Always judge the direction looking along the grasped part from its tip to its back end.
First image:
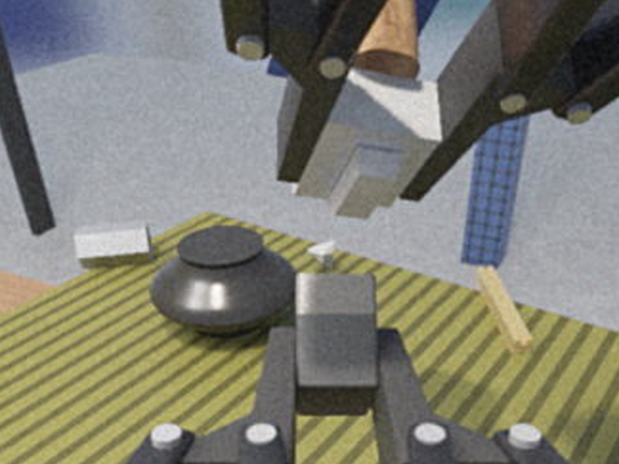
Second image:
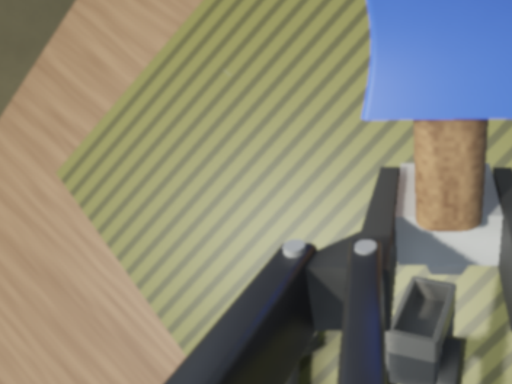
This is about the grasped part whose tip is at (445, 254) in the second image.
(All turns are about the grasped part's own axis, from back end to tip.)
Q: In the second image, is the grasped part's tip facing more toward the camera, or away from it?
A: Away
